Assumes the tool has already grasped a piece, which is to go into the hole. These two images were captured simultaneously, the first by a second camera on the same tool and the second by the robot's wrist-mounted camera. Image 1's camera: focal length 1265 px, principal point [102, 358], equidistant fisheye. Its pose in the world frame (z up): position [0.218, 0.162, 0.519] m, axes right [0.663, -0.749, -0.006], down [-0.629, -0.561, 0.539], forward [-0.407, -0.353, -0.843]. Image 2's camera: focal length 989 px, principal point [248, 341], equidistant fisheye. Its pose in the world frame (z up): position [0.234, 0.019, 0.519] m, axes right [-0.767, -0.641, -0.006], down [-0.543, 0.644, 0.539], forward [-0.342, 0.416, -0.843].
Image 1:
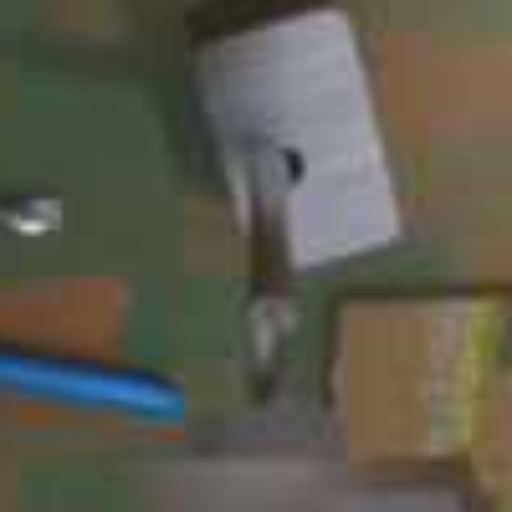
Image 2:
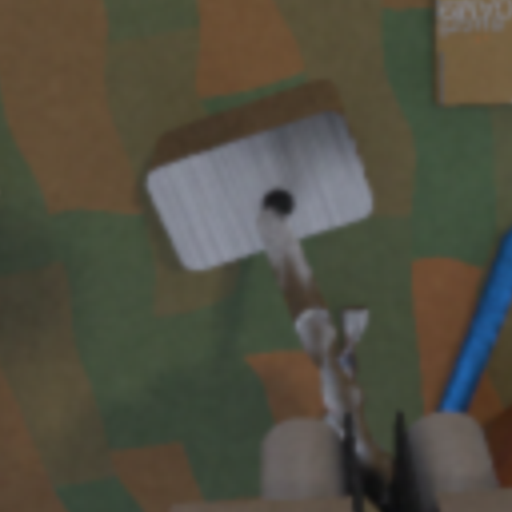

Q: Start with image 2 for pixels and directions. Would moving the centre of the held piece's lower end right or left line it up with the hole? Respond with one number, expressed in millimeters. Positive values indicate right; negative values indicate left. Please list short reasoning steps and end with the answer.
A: Leading end at [270, 220], hole at [278, 204]
Gap along the axis ≈ 1.7 mm
Pushed straight in, it lands at [270, 217]
Its miss has a component of 8.3 px left
Scale that way ≈ 4.62 px/mm
Offset = 8.3 / 4.62 = 1.8 mm
Final answer: 1.8

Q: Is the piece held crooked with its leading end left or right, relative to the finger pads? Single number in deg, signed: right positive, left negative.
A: -11

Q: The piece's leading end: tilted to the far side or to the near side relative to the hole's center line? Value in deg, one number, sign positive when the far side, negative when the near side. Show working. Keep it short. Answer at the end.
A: If it were straight, the piece would be seen about 26° from end-on
It's seen about 32° from end-on
Its tail end leans 32 - 26 = 6° to the far side, so its leading end points to the near side
Final answer: -6

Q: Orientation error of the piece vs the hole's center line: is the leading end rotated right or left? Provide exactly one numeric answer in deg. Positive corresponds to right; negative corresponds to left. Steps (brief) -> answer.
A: Leading end at [270, 220]
50 mm back along its center line: [329, 359]
If it were straight, that would be at [274, 345]
The difference has a component of 54.4 px right
At about 5.77 px/mm, that's 54.4 / 5.77 = 9.4 mm
Its tail end leans asin(9.4 / 50) = 11° that way, so its leading end points left
Final answer: -11

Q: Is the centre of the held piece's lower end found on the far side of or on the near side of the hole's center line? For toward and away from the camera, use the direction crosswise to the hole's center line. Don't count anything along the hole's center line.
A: Far side

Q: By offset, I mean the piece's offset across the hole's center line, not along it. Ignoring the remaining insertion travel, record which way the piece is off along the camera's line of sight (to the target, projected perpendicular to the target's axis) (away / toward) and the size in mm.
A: Away, 3.1 mm
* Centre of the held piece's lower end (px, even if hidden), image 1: [267, 162]
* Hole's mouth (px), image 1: [284, 167]
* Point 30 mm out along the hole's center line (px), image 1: [308, 250]
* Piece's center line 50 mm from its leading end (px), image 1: [272, 371]
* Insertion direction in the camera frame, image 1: [0.01, -0.54, 0.84]
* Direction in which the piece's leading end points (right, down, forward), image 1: [0.08, -0.69, 0.72]
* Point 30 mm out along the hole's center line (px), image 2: [281, 269]
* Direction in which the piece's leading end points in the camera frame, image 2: [-0.19, -0.59, 0.79]
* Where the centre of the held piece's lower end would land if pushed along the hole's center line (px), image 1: [266, 158]
